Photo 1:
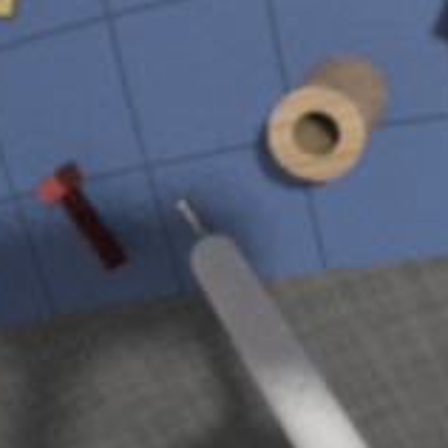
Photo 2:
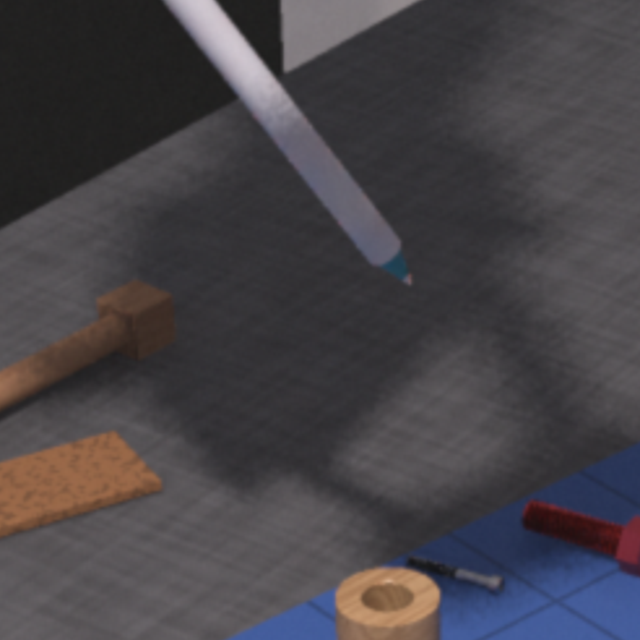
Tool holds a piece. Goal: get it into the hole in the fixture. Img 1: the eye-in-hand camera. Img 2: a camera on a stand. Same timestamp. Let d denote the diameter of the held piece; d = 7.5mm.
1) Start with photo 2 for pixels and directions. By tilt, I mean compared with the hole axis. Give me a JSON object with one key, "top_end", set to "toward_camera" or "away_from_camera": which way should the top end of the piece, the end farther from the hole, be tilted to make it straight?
{"top_end": "away_from_camera"}
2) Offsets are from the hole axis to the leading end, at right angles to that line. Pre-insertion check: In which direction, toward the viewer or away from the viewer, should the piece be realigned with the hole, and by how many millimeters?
Away from the viewer, 8 mm
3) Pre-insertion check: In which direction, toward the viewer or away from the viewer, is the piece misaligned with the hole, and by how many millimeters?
Toward the viewer, 8 mm
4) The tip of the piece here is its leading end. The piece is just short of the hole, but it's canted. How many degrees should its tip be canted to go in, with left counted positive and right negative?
+30°
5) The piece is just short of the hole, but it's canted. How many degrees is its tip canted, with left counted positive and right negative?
-30°
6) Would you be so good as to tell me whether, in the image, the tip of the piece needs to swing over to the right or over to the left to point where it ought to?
It needs to swing 30° over to the left.
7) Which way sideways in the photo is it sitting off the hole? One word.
right
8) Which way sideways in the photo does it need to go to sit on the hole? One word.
left
